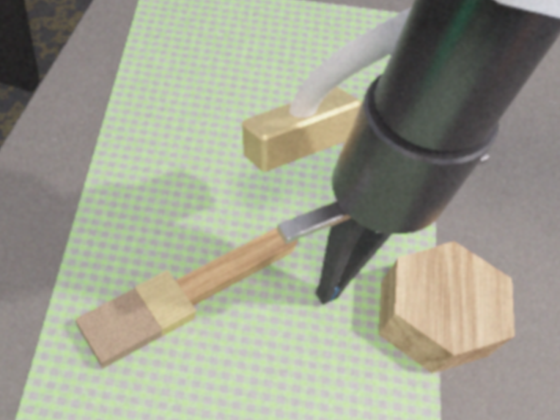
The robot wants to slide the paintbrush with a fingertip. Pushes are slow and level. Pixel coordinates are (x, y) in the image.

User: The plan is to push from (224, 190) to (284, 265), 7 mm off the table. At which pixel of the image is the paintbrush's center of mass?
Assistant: (180, 294)

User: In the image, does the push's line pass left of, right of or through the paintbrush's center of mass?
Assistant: Right of it

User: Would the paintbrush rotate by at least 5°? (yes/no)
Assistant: yes
